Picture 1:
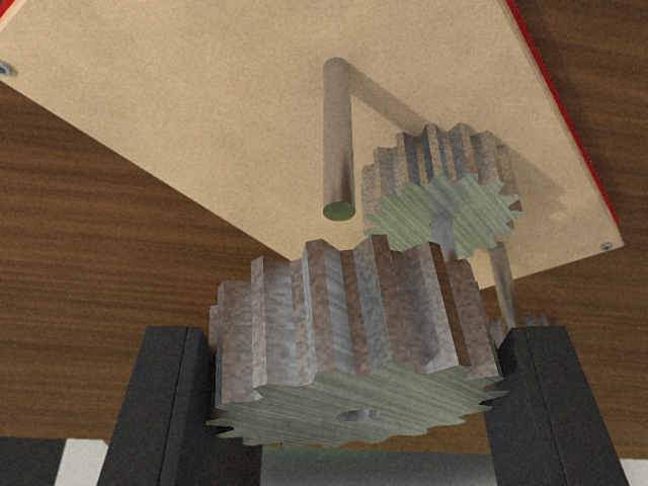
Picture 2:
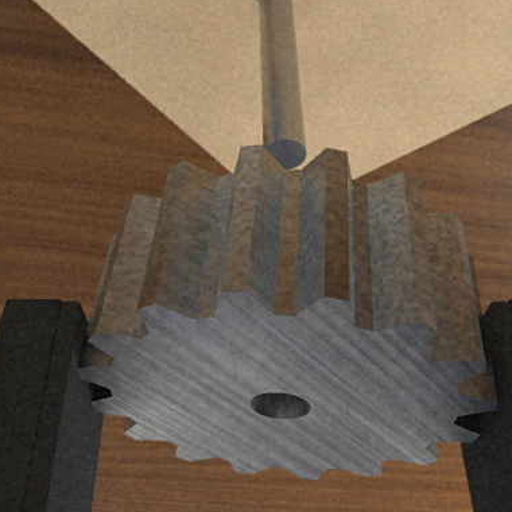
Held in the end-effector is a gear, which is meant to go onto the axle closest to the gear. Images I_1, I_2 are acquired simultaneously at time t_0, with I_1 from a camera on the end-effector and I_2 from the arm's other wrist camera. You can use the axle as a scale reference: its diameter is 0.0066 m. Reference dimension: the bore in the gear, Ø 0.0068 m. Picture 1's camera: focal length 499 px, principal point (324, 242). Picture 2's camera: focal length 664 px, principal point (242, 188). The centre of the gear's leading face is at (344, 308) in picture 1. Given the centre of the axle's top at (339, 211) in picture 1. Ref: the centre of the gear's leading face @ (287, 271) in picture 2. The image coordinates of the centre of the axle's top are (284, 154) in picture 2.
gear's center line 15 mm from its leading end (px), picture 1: (355, 394)
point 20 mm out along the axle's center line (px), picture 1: (341, 302)
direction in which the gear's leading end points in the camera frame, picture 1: [-0.09, -0.83, 0.54]
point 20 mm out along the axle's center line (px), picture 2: (291, 263)
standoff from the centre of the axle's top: 21.2 mm
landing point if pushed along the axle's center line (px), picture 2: (281, 155)
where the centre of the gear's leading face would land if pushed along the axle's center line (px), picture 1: (341, 211)
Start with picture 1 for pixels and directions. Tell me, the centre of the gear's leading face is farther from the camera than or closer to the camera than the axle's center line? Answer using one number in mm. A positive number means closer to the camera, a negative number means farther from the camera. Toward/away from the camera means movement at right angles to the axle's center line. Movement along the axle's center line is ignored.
0.1
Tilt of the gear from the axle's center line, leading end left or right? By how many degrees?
left, 5°
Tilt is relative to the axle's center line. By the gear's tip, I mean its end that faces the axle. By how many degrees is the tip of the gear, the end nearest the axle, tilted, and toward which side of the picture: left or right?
5° to the left
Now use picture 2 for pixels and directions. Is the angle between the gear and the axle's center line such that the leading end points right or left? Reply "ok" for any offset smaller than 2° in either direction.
right
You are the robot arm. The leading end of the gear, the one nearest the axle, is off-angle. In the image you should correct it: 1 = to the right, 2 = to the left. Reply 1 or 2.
2
